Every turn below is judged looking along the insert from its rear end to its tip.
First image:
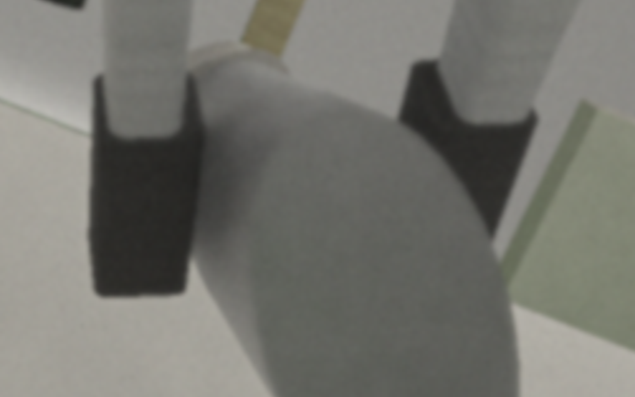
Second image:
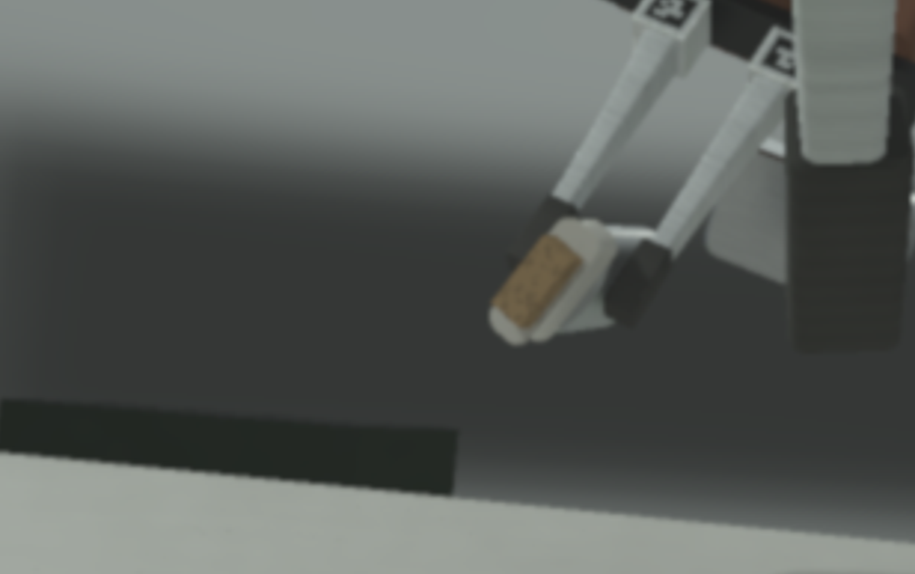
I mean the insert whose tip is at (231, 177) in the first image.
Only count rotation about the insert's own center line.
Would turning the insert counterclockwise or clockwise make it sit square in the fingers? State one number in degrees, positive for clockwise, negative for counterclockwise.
16
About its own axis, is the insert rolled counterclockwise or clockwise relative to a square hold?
Counterclockwise
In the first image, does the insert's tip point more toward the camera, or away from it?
Away
